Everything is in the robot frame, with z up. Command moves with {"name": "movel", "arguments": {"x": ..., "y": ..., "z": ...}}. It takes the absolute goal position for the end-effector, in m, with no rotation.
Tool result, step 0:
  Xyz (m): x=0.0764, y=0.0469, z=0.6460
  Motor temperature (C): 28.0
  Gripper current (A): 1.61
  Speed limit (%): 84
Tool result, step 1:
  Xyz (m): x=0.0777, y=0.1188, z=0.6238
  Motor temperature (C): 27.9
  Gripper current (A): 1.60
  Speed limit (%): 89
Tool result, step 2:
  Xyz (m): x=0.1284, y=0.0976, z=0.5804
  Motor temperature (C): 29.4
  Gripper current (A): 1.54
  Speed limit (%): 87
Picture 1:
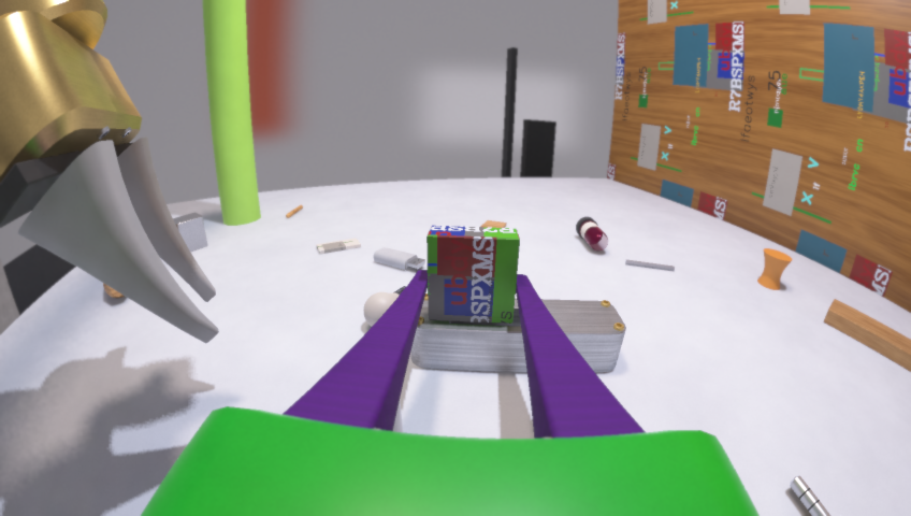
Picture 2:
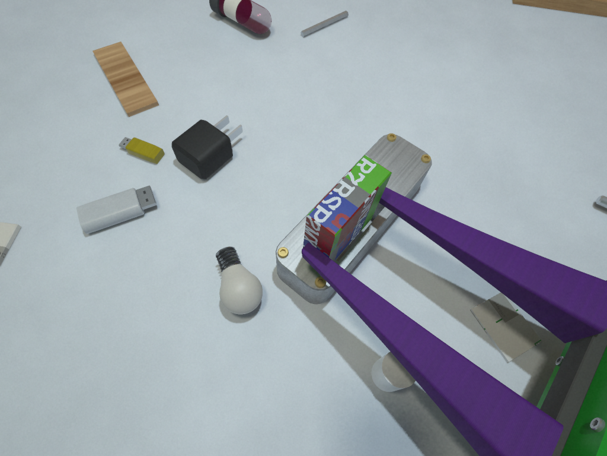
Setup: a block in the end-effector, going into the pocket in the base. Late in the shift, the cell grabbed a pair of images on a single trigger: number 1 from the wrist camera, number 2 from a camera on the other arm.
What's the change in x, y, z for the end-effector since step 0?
x=0.0520, y=0.0507, z=-0.0656
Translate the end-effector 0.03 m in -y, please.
{"name": "movel", "arguments": {"x": 0.1284, "y": 0.0676, "z": 0.5804}}
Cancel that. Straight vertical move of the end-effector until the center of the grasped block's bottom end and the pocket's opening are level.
{"name": "movel", "arguments": {"x": 0.1284, "y": 0.0976, "z": 0.5800}}
